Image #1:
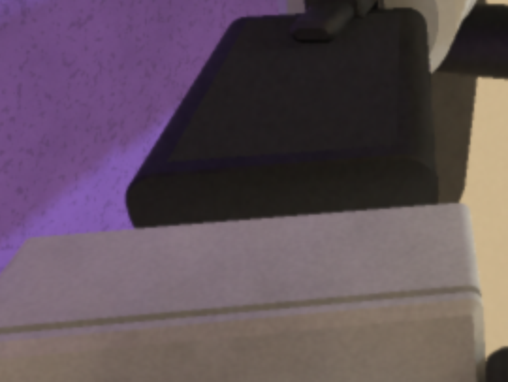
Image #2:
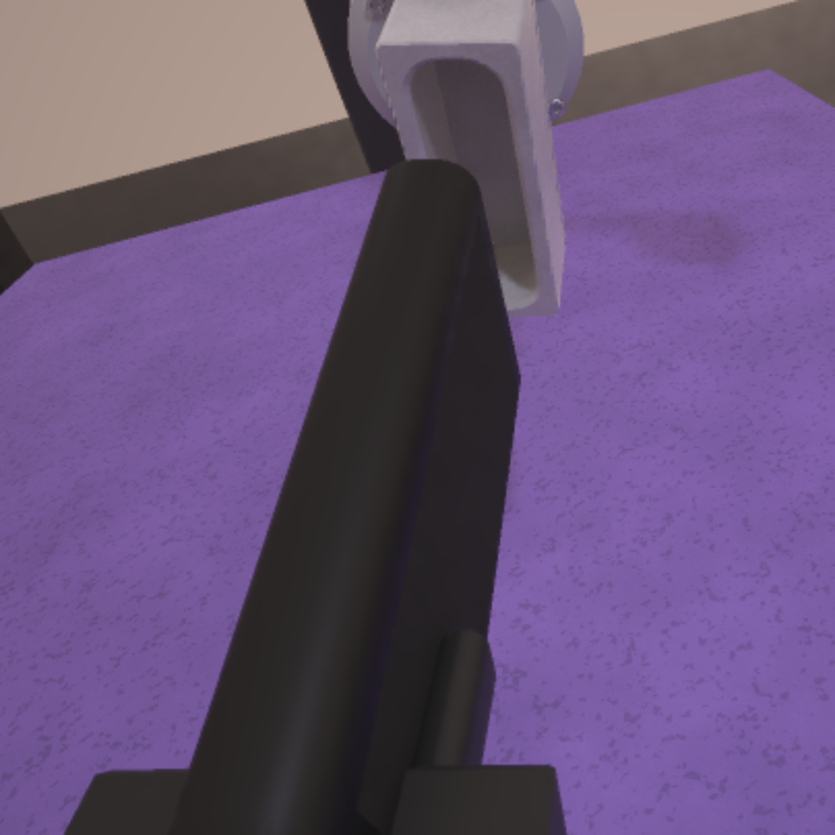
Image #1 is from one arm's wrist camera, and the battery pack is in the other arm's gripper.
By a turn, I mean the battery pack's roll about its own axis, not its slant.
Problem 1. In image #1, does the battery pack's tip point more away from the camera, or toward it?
toward
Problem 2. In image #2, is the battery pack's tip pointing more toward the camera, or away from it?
away
